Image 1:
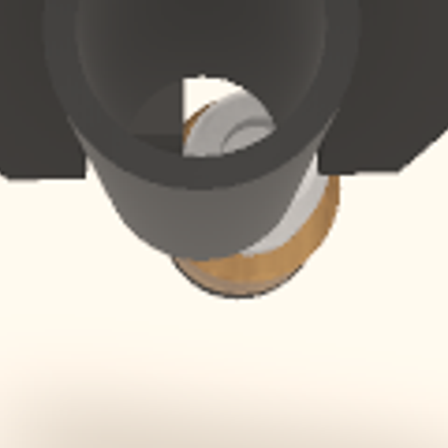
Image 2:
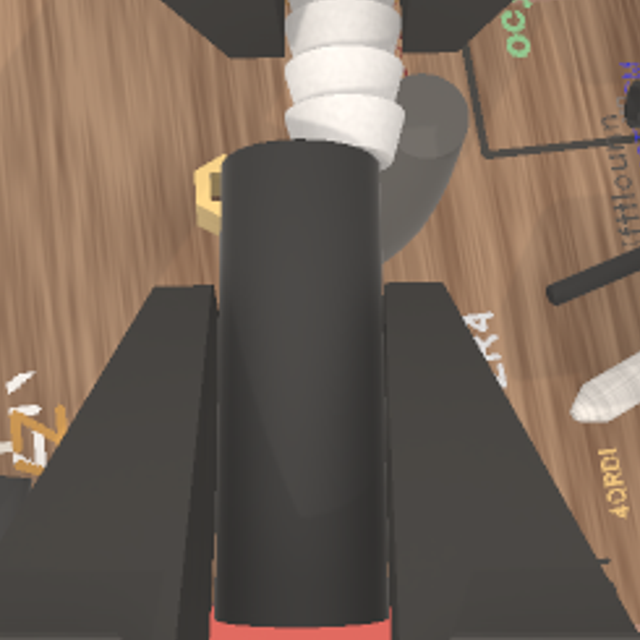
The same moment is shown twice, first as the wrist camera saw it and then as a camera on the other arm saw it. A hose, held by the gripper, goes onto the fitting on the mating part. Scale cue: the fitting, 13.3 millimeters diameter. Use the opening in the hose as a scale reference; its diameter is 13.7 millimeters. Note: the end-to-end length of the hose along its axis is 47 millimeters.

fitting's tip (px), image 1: (258, 156)
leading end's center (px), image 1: (201, 159)
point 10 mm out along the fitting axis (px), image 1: (264, 138)
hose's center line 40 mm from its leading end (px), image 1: (201, 56)
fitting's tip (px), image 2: (345, 162)
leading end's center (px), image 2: (300, 165)
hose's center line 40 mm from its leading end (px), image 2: (301, 542)
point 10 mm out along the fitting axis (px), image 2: (347, 251)
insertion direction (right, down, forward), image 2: [-0.01, -0.98, 0.21]
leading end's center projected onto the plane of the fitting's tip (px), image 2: (300, 163)
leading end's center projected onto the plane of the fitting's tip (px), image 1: (201, 159)
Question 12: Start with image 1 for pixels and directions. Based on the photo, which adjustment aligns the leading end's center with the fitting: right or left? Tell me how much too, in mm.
right, 4.9 mm
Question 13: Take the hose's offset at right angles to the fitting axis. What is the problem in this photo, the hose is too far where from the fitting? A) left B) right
A
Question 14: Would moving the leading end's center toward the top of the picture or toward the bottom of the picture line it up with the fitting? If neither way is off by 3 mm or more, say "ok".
ok
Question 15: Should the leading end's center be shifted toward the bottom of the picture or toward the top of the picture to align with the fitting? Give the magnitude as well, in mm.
up, 0.2 mm
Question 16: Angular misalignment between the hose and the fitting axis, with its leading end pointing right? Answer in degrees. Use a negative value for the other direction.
0
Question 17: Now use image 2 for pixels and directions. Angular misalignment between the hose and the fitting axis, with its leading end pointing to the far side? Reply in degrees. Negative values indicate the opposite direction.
0
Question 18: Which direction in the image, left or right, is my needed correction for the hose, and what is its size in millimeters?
Right, 4.9 mm
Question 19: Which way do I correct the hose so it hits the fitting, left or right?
right
